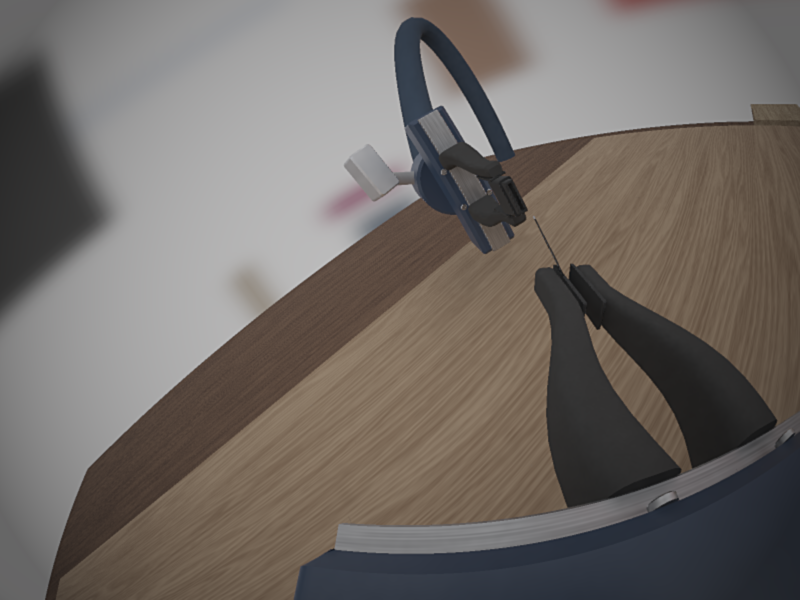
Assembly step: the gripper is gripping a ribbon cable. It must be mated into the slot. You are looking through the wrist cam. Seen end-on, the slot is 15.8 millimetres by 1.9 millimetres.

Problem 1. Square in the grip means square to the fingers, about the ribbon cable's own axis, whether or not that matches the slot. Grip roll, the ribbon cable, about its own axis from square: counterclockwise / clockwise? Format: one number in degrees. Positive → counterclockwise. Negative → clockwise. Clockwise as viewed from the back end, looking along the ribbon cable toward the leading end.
+28
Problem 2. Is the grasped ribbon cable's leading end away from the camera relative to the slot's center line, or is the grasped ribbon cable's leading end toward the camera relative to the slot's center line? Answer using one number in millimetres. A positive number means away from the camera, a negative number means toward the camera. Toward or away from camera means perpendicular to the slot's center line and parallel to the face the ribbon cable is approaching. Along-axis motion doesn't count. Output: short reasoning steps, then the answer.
Leading end at (539,228), slot at (516,197)
Gap along the axis ≈ 14.4 mm
Pushed straight in, it lands at (528,224)
Its miss has a component of 18.0 px away from the camera
Scale that way ≈ 1.74 px/mm
Offset = 18.0 / 1.74 = 10.3 mm
So: +10.3
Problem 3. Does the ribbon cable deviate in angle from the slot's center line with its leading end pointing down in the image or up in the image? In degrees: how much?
up, 15°
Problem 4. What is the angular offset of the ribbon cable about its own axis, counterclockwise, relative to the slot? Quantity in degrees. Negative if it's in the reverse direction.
+2
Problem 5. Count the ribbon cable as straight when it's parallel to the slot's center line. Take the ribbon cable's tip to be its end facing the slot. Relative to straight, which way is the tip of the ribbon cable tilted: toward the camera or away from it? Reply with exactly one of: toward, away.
away
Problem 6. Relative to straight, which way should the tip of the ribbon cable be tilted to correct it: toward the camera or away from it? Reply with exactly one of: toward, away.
toward
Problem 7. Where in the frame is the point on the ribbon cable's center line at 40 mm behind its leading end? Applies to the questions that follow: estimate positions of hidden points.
(558,265)
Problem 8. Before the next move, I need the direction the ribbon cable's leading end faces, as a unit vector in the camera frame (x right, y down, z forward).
[0.19, -0.54, 0.82]
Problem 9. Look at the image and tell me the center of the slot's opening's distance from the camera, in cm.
17.7 cm
